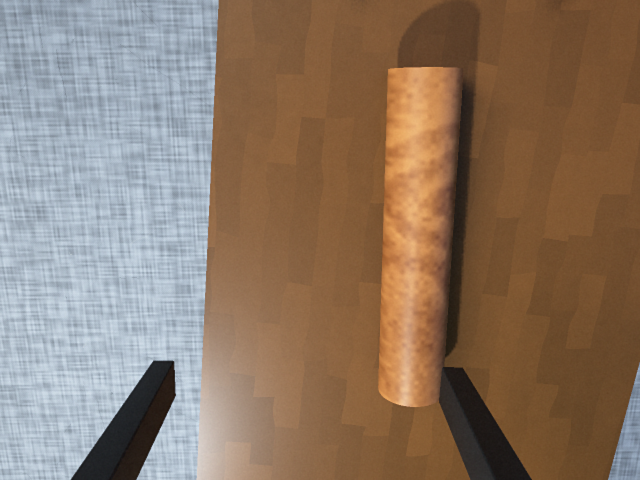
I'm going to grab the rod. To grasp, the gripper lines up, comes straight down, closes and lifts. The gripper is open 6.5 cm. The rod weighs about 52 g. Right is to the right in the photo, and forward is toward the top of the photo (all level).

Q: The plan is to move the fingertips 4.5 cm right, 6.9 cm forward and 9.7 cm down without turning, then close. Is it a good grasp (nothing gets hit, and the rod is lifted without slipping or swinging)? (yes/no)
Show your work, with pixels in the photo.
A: Open fingertips: (342, 91) and (510, 96)
Their height above the table: 1.6 cm
Way in: clear.
The fingers overlap it by 1.3 cm from their tips.
Width at the pads: 2.7 cm
Once gripped, the pads press on it about 5° from head-on.
Weight: about 52 g
Center of mass: (417, 241), 5.9 cm horizontally from the middle of where it's gripped
The pads can hold that.
Answer: yes

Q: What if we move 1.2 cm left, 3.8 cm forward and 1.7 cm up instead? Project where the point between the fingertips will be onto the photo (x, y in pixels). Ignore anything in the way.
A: (245, 250)
